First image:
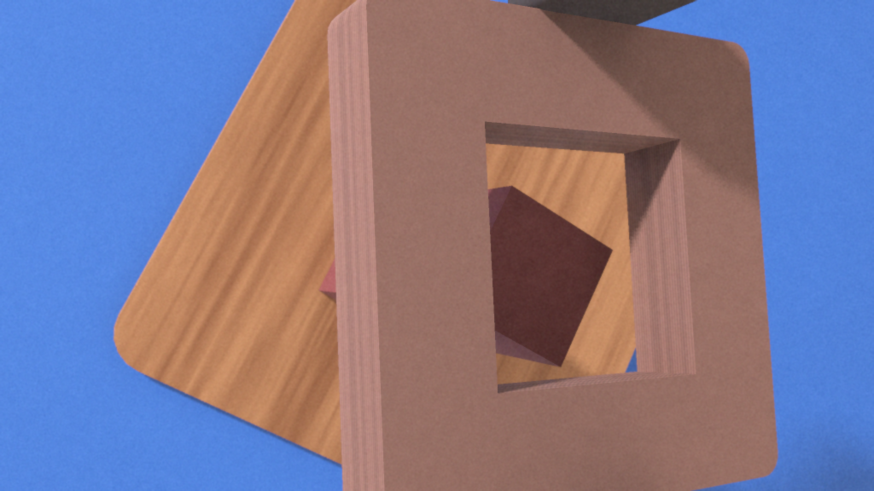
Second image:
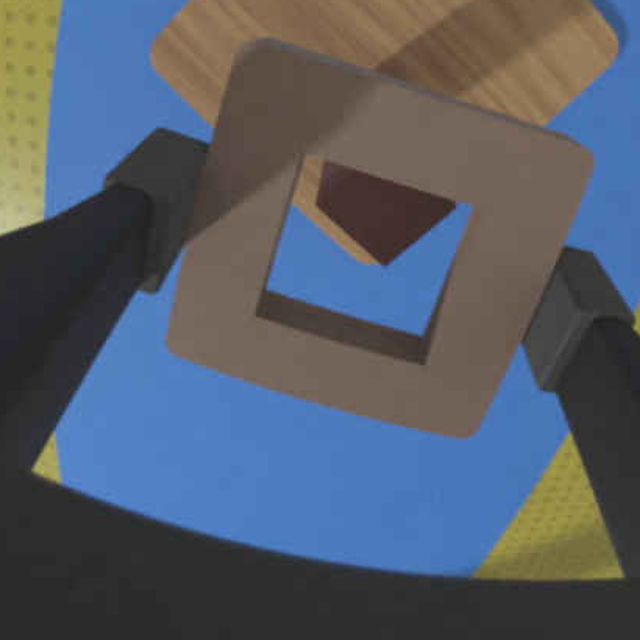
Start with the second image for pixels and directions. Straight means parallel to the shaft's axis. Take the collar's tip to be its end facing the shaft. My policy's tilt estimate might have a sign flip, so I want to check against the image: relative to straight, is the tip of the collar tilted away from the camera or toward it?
The tip is tilted away from the camera.
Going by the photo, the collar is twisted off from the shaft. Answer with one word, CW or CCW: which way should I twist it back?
CW
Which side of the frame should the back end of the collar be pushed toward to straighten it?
Right
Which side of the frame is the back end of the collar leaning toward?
Left
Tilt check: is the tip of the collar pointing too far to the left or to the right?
right
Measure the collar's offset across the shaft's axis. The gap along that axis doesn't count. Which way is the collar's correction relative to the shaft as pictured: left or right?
Right
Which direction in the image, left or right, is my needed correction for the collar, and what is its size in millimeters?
Right, 3.2 mm
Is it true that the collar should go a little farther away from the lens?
No
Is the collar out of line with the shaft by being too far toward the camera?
No
